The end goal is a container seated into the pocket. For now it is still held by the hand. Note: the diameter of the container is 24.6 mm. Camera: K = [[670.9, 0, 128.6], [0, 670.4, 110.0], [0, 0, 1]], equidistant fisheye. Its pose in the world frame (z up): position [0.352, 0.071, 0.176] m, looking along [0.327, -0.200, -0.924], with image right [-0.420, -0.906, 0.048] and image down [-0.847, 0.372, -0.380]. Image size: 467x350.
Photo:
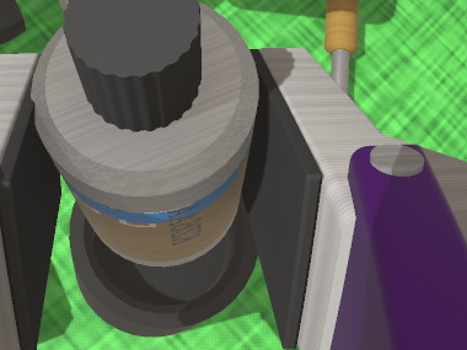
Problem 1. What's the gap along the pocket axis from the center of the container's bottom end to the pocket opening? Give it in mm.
Unclear when looking along the axis: probably 32 to 48 mm. A look from the side would help.

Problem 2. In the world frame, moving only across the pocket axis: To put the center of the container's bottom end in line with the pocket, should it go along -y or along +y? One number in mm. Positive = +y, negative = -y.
-4.7
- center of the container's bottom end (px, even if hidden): (162, 194)

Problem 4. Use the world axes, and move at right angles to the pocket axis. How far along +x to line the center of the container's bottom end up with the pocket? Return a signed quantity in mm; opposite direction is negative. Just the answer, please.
-0.3

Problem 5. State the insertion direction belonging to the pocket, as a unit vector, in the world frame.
[0.00, 0.00, -1.00]
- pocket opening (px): (165, 232)

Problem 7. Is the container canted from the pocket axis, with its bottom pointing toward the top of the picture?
no

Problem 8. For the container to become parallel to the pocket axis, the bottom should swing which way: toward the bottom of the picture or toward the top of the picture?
up

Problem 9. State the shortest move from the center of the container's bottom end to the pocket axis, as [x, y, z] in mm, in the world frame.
[-0.3, -4.7, 0.0]

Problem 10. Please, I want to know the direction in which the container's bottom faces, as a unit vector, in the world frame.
[-0.09, -0.12, -0.99]
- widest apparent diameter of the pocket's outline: 144 px
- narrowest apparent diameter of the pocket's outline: 139 px
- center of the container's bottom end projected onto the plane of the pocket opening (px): (145, 240)
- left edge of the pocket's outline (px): (93, 231)
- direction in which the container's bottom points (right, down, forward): [0.10, 0.41, 0.91]

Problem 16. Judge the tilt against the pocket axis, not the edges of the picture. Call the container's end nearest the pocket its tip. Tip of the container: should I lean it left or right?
Left.

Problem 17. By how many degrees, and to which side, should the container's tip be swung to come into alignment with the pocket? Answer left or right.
8 degrees, left

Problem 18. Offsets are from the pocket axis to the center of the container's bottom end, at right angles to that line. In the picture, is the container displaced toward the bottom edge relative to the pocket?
Yes

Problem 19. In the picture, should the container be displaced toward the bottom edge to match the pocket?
No
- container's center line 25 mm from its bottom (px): (152, 135)
